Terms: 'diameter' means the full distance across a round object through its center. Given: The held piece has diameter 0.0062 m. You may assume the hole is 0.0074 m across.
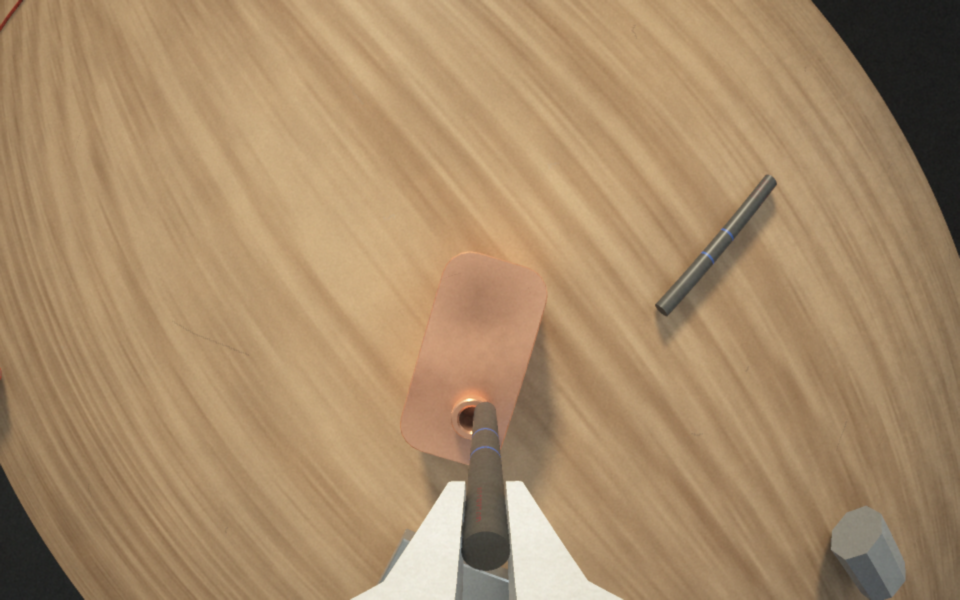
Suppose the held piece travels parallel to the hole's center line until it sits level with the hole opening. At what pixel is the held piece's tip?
(485, 412)
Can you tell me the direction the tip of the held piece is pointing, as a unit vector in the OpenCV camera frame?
[0.01, 0.01, 1.00]
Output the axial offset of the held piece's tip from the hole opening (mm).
0
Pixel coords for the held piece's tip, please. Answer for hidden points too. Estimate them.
(485, 412)
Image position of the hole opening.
(472, 419)
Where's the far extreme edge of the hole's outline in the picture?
(472, 432)
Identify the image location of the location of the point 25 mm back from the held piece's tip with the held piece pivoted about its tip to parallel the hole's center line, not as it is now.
(486, 439)
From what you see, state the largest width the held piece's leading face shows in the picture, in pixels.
22
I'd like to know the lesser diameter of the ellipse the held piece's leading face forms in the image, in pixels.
21
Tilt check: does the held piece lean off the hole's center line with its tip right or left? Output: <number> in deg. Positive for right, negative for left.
0.7
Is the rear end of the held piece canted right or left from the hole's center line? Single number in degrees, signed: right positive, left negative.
-0.7
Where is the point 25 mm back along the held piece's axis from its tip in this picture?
(485, 439)
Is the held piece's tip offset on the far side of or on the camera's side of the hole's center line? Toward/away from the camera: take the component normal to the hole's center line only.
camera's side
